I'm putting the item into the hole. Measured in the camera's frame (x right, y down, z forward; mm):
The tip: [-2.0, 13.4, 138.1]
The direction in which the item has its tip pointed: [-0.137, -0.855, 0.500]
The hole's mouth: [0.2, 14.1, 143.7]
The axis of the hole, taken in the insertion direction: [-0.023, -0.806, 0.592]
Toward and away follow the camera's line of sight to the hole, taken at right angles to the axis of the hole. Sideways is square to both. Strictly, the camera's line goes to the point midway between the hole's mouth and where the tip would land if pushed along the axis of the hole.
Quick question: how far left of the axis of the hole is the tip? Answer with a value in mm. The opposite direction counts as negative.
2
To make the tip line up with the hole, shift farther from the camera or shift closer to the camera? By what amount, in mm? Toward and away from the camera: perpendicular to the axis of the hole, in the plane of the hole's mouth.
5 mm farther
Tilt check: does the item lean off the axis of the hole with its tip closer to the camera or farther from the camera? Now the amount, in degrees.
6 degrees closer
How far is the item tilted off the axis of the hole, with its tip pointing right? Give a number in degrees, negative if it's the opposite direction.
-6
